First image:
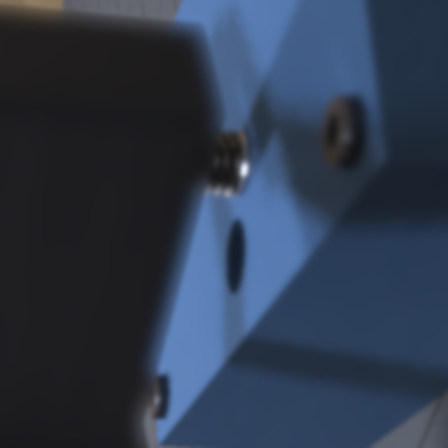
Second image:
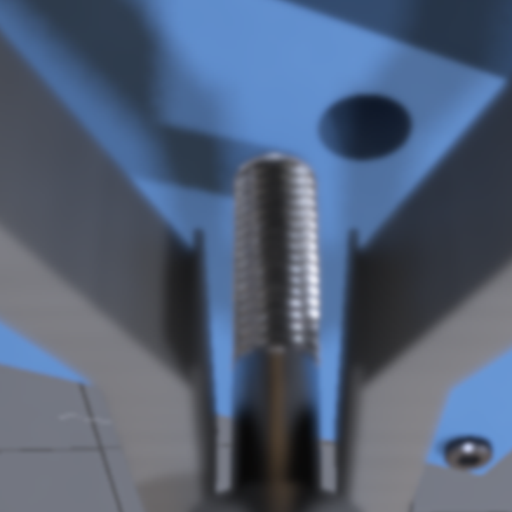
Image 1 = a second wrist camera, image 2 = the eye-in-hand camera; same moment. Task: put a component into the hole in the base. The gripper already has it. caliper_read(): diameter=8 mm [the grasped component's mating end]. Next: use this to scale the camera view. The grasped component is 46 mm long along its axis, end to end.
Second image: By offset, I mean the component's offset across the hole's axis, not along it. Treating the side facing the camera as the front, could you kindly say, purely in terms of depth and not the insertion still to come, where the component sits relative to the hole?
Behind it
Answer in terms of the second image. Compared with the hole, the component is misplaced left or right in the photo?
Left
